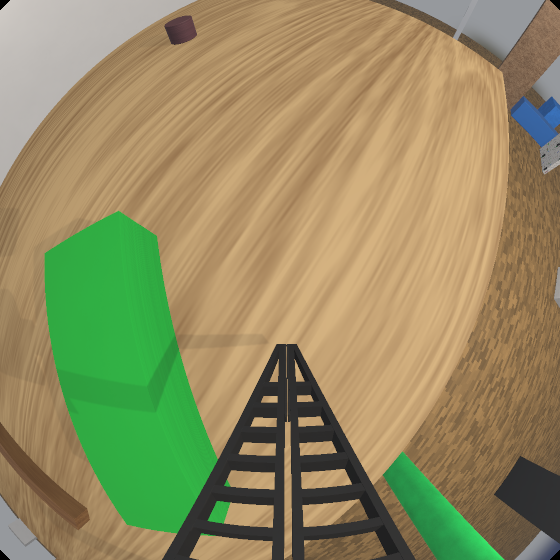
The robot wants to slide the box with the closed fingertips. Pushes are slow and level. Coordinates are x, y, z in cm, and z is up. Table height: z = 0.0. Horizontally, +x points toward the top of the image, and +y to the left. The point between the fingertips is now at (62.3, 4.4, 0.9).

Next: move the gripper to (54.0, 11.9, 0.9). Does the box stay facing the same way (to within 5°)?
No

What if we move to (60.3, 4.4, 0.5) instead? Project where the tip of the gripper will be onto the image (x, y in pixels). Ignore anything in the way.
(286, 385)

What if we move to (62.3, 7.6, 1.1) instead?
(220, 347)

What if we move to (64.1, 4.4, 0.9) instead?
(286, 310)

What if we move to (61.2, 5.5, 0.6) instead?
(263, 368)
